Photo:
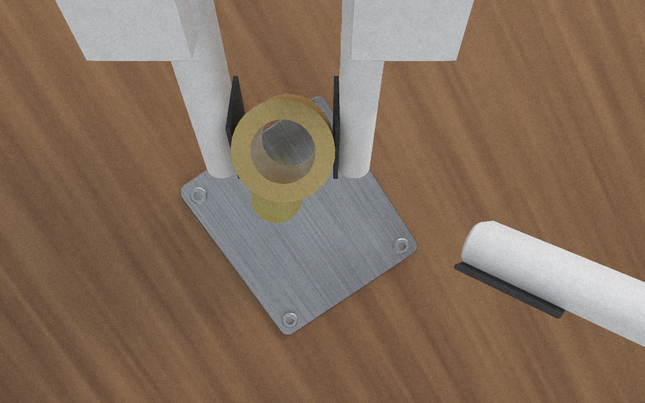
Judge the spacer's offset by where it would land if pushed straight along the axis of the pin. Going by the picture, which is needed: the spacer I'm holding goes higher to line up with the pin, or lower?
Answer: lower
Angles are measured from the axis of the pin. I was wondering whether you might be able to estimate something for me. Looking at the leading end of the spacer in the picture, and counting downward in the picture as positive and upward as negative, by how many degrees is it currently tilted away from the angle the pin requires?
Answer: -6°
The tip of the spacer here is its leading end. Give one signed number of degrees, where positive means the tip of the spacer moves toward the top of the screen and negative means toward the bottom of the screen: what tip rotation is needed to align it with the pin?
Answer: -6
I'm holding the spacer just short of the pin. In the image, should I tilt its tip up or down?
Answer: Down
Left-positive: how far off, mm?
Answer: -3.7 mm
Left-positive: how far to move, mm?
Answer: 3.7 mm
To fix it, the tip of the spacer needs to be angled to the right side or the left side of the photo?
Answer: It needs to be angled to the left side.
